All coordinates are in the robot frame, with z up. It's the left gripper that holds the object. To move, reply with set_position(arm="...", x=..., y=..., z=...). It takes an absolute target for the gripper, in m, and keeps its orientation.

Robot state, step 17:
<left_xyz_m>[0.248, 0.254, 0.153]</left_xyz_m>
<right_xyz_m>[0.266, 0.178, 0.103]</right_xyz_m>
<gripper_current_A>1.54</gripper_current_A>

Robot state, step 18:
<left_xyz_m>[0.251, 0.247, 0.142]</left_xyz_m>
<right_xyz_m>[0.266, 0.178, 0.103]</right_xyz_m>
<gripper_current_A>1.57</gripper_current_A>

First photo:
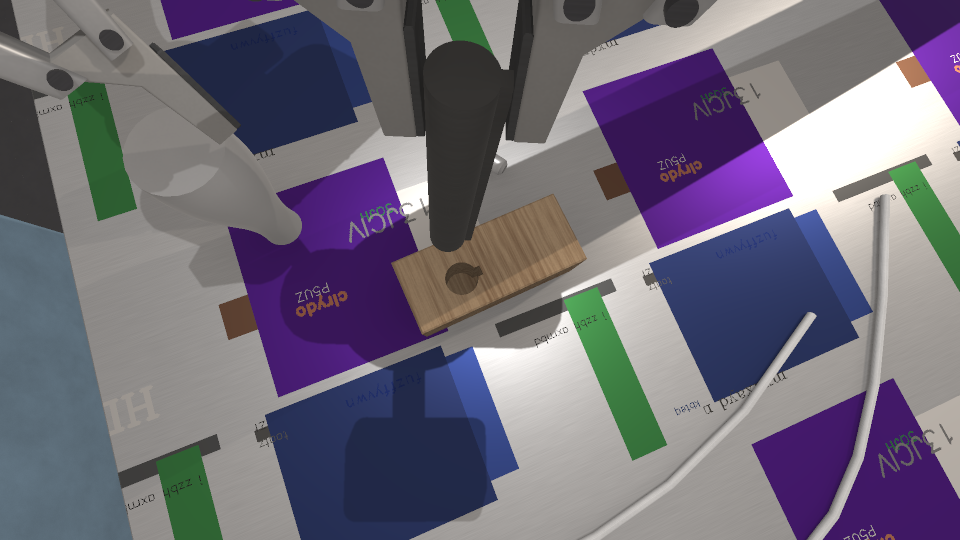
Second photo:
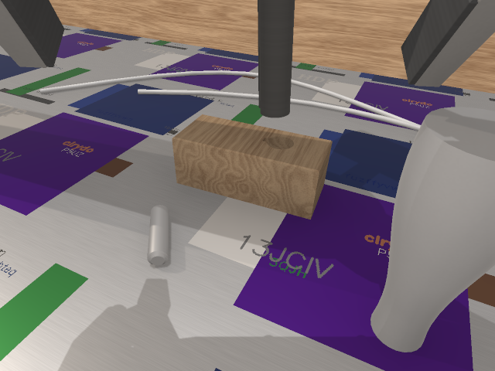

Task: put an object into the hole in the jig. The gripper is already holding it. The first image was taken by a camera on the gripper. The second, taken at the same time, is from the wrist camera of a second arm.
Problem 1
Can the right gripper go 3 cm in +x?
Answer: set_position(arm="right", x=0.296, y=0.178, z=0.103)
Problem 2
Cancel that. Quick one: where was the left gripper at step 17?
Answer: [0.248, 0.254, 0.153]
